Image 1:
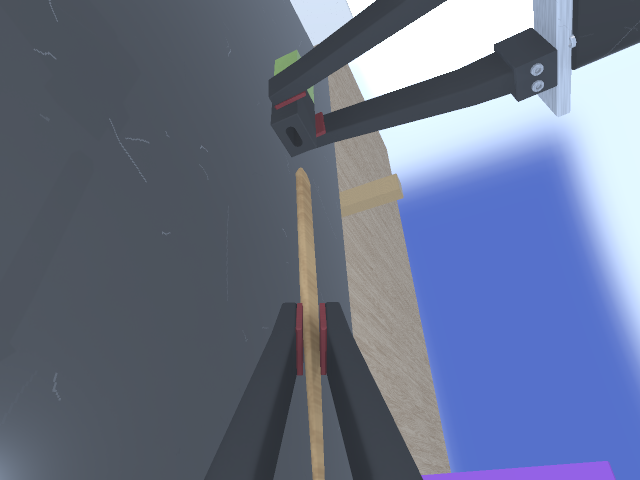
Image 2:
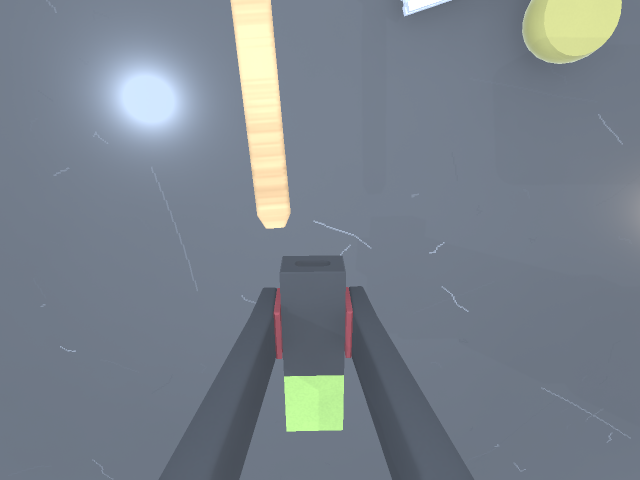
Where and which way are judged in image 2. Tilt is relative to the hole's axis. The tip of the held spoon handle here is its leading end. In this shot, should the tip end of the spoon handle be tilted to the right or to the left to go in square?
It should be tilted to the left.

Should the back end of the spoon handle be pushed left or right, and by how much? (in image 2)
Right, 3°

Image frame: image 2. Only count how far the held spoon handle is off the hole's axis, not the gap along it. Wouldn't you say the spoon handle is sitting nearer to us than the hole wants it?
No

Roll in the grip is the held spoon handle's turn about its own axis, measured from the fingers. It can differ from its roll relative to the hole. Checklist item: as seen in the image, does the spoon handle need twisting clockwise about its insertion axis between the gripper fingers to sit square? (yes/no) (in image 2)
Yes

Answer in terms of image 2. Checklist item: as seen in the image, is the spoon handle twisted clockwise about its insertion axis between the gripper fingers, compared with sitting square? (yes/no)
No

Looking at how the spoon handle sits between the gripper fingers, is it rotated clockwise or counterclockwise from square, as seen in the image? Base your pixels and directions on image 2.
Counterclockwise

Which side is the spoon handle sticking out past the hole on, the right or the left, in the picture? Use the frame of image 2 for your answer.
left
